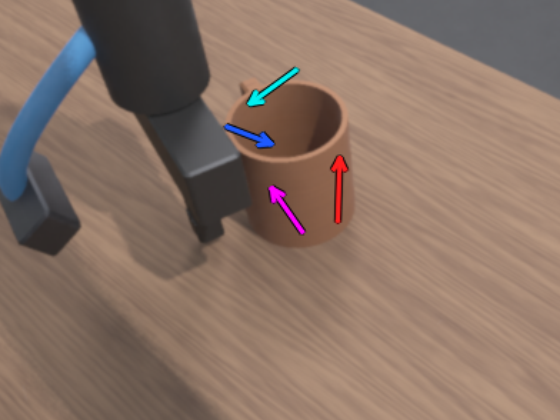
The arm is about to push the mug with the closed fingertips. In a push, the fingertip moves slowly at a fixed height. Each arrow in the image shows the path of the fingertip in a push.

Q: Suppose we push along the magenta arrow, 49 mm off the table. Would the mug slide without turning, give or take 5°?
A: No
